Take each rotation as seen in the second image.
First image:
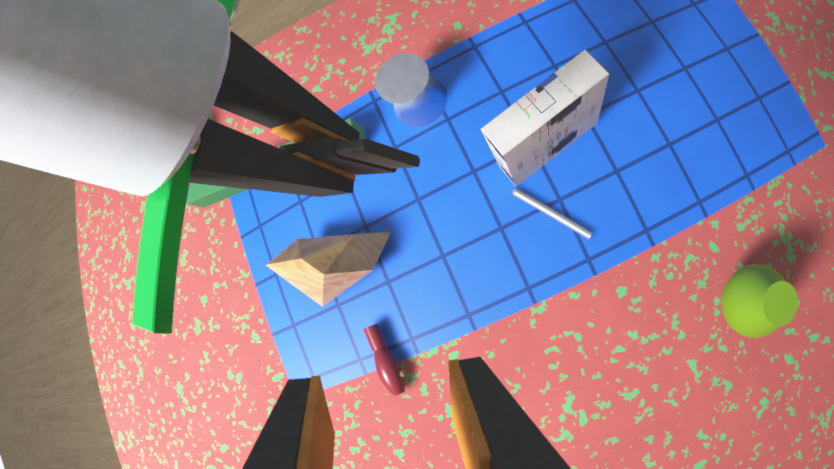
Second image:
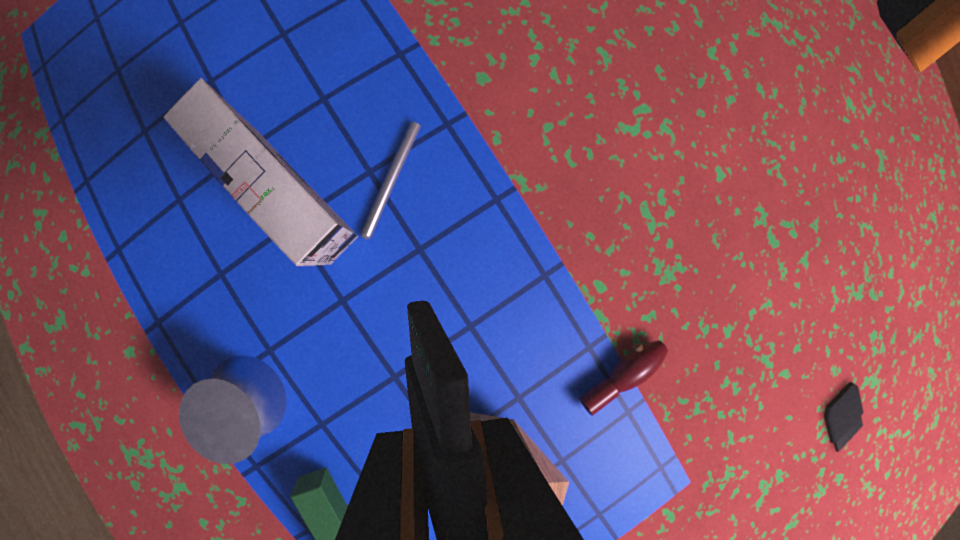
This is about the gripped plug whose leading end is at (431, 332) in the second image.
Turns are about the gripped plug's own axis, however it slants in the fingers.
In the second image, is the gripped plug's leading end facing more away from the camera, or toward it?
toward
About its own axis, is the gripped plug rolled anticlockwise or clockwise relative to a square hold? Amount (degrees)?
anticlockwise, 8.6°
